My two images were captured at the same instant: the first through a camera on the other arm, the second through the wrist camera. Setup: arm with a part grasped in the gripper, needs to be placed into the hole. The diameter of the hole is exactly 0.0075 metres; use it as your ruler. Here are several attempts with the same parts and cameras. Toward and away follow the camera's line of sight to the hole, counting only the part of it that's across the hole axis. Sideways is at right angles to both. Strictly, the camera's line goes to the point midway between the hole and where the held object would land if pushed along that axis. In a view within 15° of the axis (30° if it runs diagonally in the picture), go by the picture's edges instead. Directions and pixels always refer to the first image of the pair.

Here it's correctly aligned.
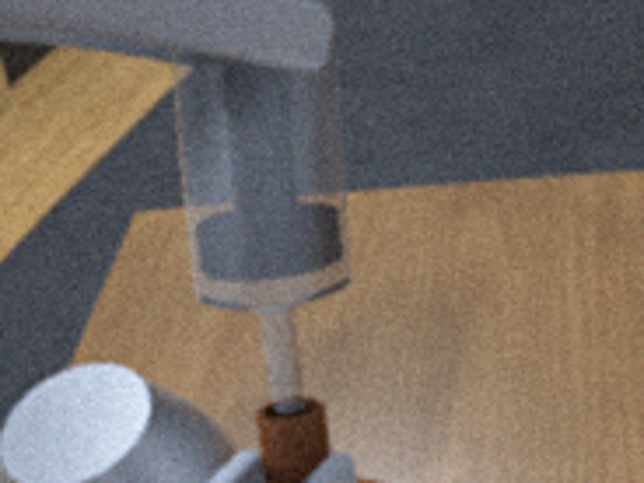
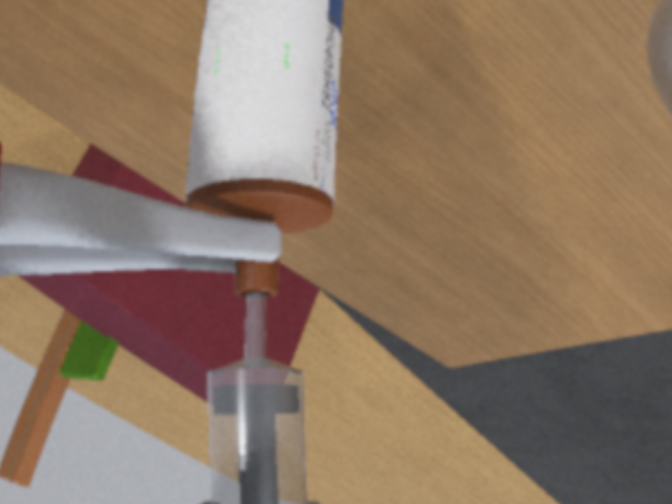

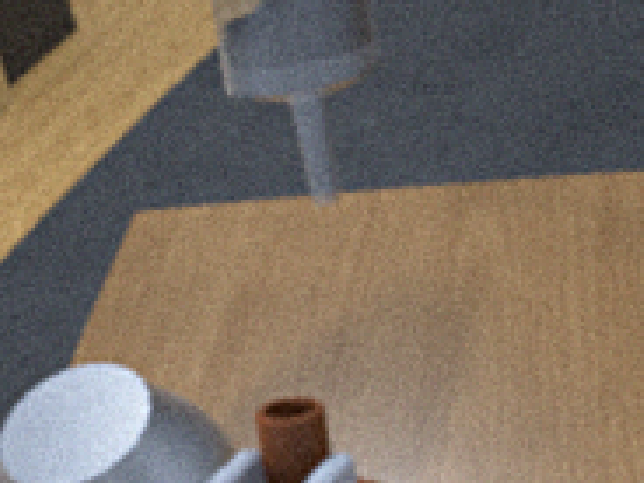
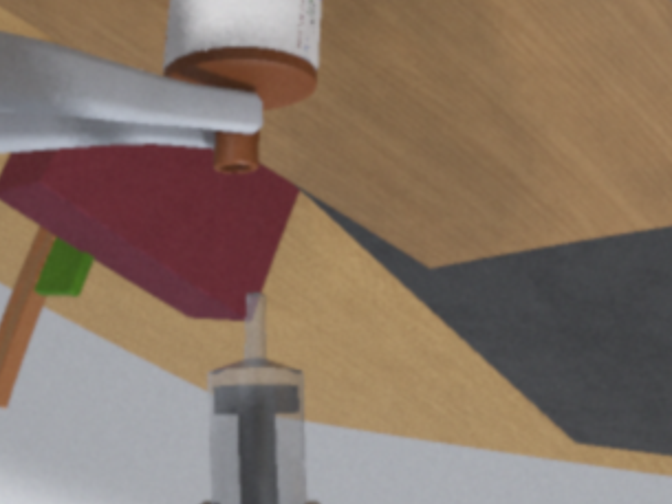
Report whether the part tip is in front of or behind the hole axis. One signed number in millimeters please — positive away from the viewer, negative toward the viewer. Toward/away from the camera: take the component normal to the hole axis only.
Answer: 6
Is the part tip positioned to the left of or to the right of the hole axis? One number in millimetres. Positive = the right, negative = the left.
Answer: 9

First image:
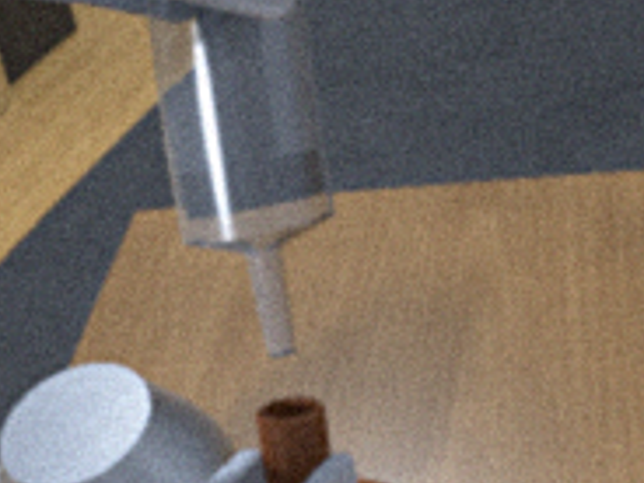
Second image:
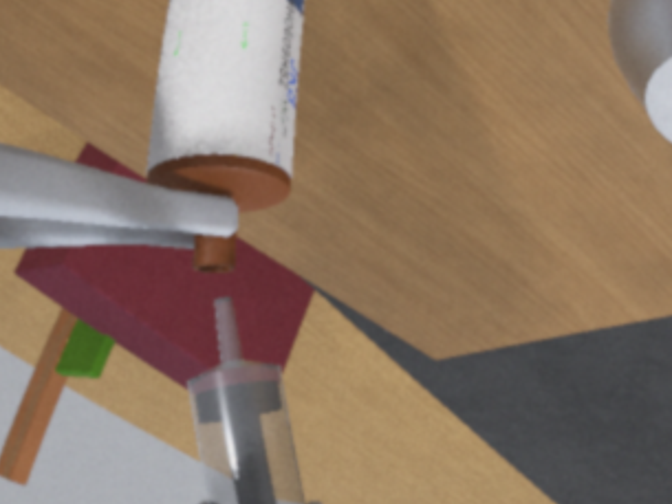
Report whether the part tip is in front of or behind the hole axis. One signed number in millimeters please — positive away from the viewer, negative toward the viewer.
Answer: 3

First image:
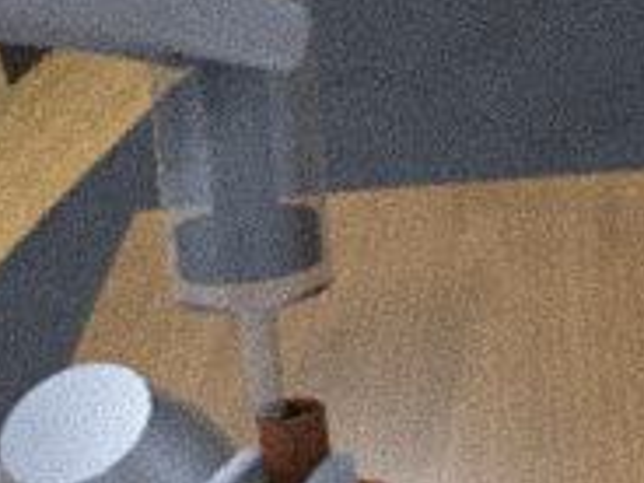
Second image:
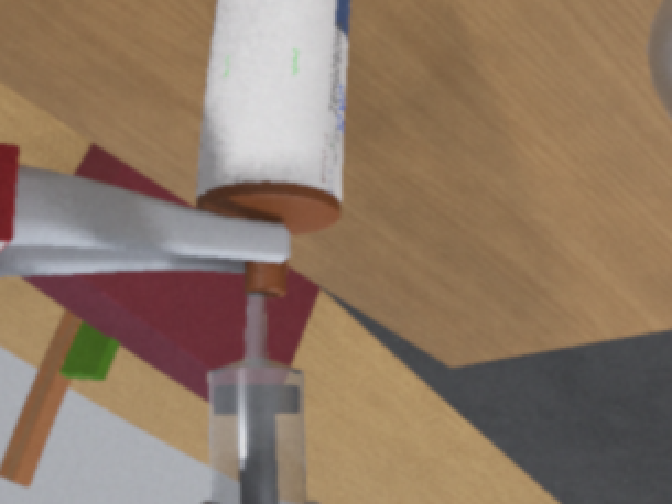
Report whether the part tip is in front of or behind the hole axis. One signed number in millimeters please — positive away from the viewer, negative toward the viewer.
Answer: -2
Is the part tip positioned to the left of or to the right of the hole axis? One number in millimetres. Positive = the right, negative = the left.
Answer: -3

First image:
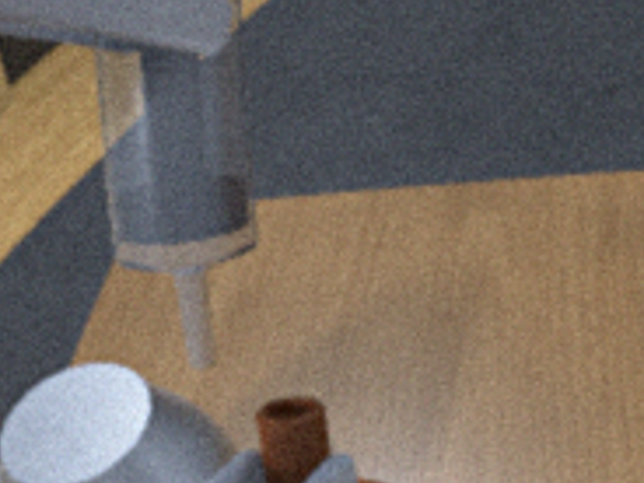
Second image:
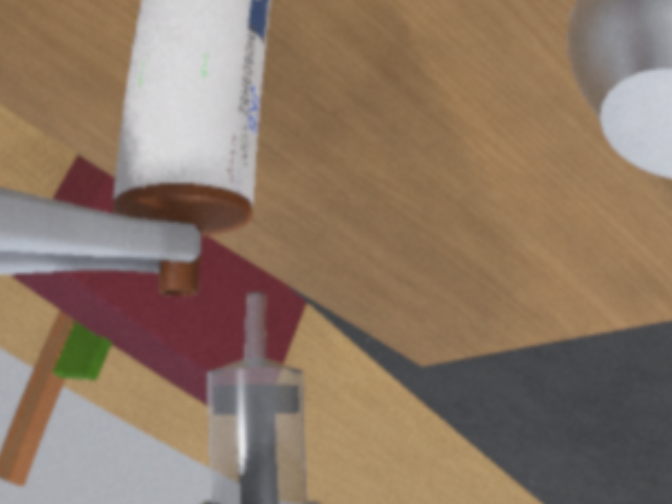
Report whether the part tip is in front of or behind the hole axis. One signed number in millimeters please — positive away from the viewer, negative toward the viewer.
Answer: 18
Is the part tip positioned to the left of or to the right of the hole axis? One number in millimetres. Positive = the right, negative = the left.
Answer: -12

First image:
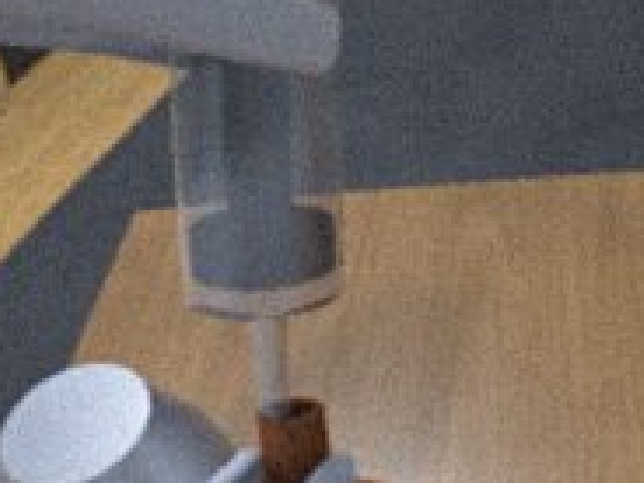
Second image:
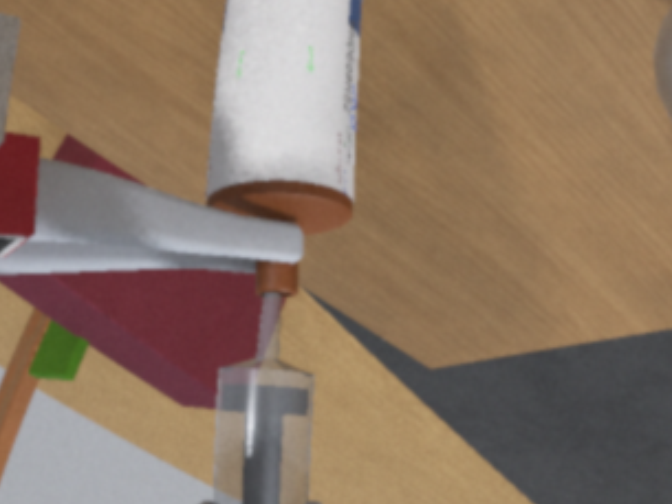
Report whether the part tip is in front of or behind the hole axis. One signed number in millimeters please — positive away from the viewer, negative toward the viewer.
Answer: -1
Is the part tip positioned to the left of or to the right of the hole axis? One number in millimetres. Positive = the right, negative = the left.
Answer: -2
